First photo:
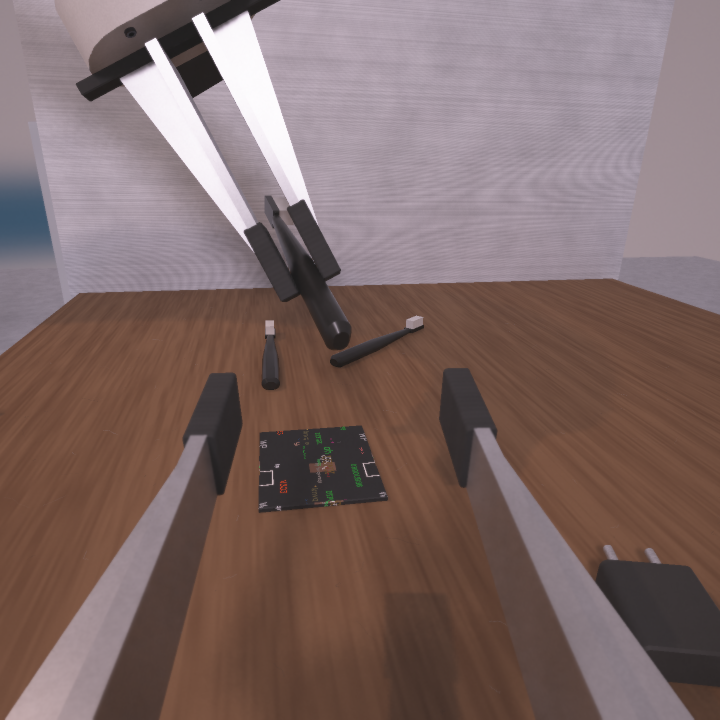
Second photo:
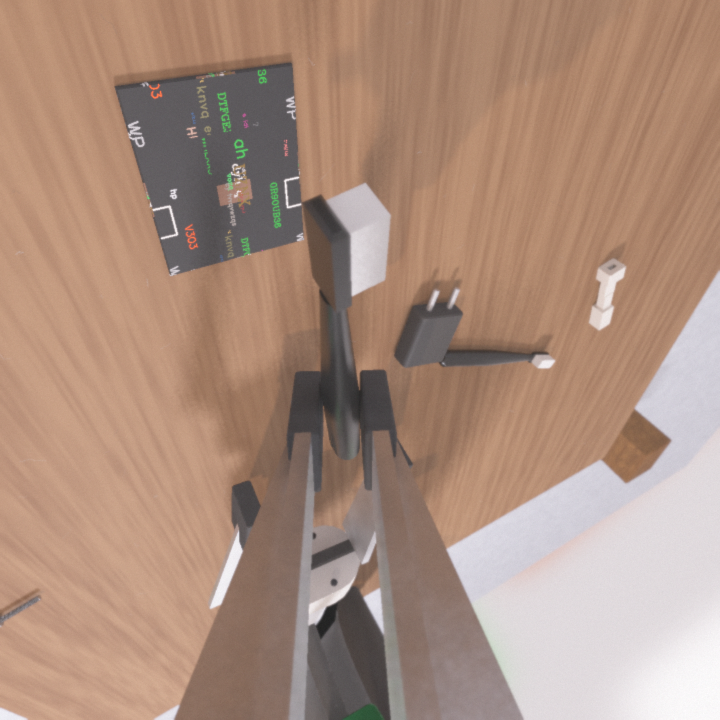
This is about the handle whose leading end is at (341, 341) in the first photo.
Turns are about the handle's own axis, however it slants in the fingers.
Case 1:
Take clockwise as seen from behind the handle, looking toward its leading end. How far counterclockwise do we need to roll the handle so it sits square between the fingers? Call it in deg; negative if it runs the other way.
-29
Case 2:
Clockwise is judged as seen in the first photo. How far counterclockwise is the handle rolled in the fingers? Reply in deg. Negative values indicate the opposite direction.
-29
